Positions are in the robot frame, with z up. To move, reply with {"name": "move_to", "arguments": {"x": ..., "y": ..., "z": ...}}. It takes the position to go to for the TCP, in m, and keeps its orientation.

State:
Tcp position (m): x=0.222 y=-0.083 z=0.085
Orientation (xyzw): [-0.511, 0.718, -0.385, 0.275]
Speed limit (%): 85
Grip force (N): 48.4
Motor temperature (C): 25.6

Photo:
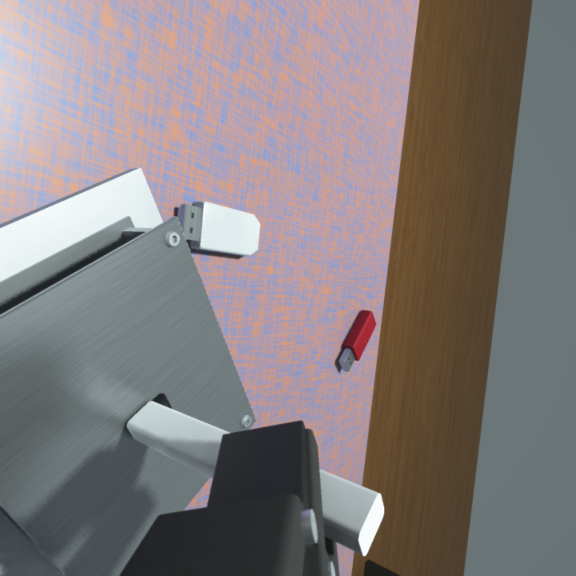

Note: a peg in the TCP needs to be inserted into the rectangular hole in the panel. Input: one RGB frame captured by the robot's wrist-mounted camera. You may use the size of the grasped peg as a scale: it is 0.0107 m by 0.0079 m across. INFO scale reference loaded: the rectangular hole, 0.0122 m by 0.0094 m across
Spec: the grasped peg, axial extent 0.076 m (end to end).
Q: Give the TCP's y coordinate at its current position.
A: -0.083 m
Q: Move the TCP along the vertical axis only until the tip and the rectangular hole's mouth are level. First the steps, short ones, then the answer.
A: Now at x=0.222 y=-0.083 z=0.085
Move by x=0.000 y=0.000 z=-0.001
x: 0.222 + 0.000 = 0.222
y: -0.083 + 0.000 = -0.083
z: 0.085 - 0.001 = 0.084
So: {"name": "move_to", "arguments": {"x": 0.222, "y": -0.083, "z": 0.084}}
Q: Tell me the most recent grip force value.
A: 48.4 N
